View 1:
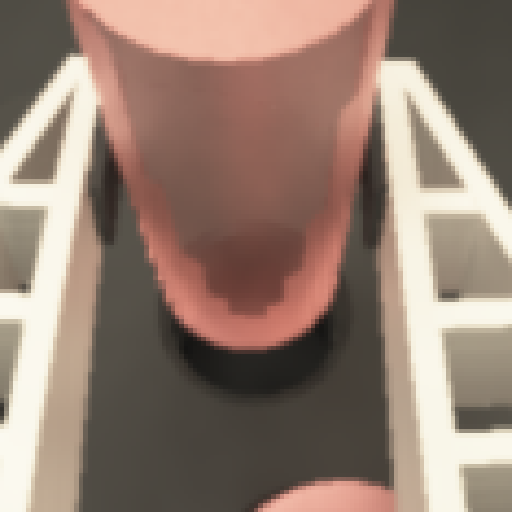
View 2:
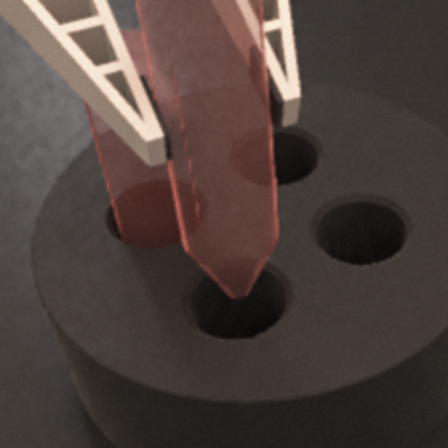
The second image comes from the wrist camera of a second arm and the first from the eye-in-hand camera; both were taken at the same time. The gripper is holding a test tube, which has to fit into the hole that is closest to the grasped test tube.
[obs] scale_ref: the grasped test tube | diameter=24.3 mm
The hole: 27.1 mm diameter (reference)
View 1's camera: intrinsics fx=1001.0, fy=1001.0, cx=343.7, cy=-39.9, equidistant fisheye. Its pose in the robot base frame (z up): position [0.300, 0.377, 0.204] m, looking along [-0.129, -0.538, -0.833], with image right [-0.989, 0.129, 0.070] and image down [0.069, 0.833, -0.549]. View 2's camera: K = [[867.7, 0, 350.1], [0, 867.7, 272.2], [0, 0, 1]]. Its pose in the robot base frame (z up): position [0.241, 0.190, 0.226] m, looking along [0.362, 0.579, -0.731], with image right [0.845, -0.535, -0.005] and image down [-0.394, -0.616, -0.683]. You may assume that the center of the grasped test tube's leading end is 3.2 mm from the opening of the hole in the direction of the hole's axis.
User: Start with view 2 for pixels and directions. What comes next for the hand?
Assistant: It's lined up and straight, so push it straight in.
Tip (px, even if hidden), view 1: (251, 303)
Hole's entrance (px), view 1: (254, 311)
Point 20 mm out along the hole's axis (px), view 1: (252, 278)
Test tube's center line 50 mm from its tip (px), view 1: (242, 183)
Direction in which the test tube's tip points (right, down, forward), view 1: [-0.07, 0.57, 0.82]
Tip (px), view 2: (238, 290)
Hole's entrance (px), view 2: (237, 297)
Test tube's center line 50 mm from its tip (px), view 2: (219, 147)
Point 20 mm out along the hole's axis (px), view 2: (229, 245)
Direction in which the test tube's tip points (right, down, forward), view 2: [-0.01, 0.67, 0.75]
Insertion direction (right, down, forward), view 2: [0.01, 0.68, 0.73]
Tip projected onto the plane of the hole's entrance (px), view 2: (239, 297)
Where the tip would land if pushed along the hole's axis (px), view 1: (251, 308)
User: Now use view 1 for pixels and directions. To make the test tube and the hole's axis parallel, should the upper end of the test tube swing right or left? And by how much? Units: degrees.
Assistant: 0°
